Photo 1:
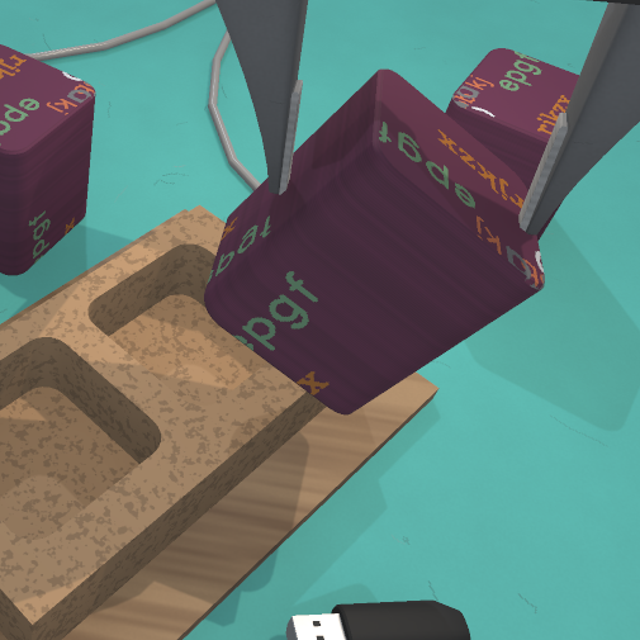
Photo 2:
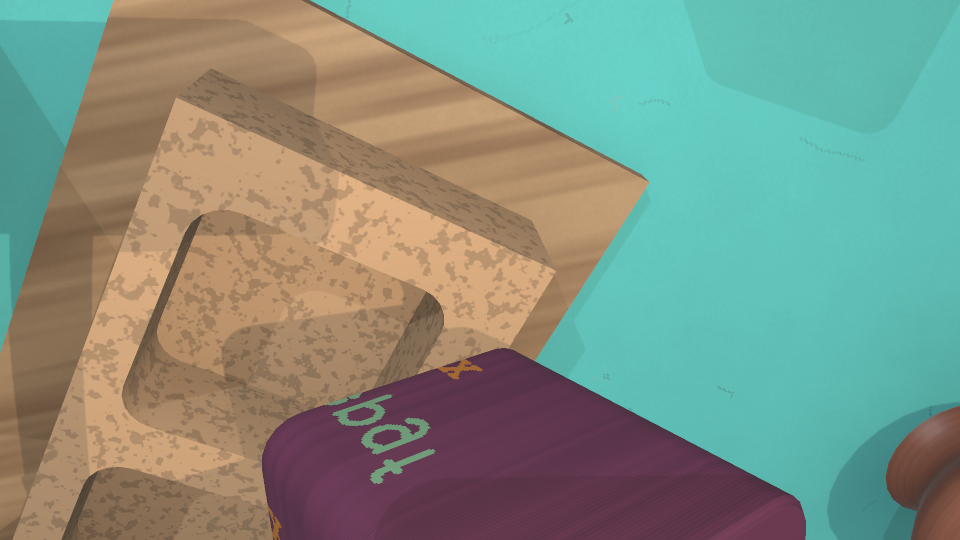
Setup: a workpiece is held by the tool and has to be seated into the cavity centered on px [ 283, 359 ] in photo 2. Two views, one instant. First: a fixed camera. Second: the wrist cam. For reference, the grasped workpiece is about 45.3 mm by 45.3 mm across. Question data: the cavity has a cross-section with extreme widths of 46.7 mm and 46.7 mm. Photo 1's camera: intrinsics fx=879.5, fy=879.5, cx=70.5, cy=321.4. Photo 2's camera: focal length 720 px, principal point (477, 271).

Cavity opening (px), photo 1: (195, 318)
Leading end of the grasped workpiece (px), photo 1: (286, 310)
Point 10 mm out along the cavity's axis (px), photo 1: (200, 293)
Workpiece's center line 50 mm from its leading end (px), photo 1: (452, 176)
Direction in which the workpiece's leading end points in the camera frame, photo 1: [-0.53, 0.55, 0.65]
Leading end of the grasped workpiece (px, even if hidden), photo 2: (413, 505)
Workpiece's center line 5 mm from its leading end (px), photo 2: (429, 521)
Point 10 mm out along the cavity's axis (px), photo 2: (276, 392)
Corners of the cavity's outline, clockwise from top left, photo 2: (199, 195), (457, 303), (350, 490), (111, 415)
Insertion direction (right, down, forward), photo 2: [-0.12, -0.43, 0.89]
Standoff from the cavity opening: 25.5 mm
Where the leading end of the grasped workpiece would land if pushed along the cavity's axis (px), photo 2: (408, 408)
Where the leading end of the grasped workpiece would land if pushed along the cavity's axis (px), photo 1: (263, 374)

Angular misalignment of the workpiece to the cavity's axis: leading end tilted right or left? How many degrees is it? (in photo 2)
Left, 26°

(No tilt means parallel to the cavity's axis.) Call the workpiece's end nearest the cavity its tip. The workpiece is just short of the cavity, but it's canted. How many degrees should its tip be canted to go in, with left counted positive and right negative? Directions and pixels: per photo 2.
-26°

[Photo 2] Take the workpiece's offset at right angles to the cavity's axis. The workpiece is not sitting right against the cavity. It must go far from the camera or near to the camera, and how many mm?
Near to the camera, by 9.5 mm.

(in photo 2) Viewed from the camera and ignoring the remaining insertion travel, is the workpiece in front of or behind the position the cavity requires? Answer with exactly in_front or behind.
behind

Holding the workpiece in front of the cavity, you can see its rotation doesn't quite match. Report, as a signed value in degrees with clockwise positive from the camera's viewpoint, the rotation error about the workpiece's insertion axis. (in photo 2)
-28 degrees

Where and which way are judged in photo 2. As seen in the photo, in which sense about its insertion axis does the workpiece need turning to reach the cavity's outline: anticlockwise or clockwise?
clockwise

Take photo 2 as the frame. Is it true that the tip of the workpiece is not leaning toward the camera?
Yes

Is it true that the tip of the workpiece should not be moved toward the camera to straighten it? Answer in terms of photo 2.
No

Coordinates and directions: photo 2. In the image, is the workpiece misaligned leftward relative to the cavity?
No

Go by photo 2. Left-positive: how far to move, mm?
23.6 mm
